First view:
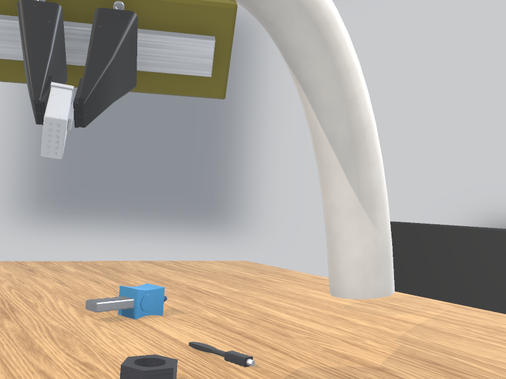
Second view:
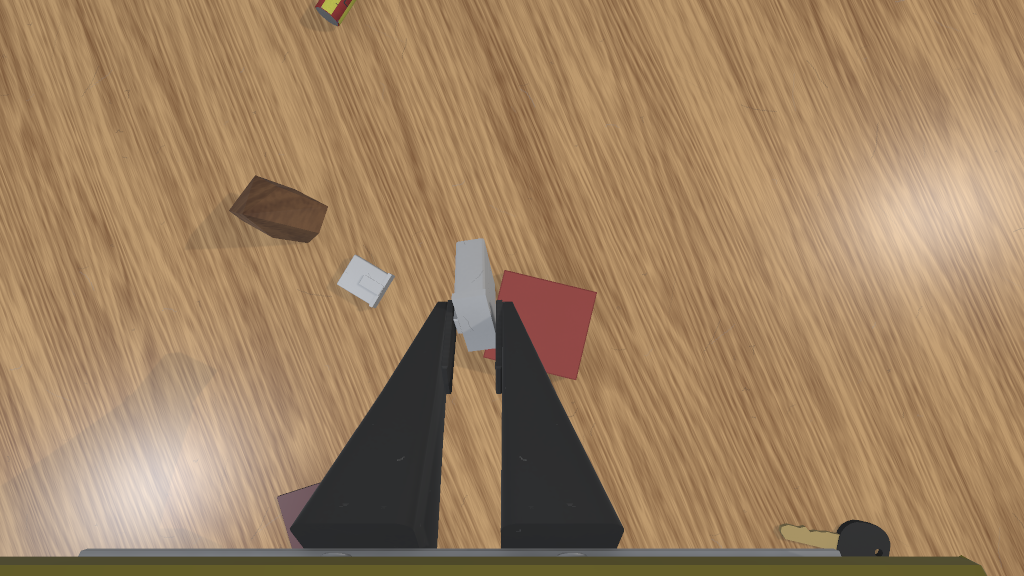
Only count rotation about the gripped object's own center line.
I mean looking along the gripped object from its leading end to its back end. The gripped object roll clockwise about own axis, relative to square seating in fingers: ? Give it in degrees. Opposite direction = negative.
9
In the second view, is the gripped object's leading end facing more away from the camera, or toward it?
away
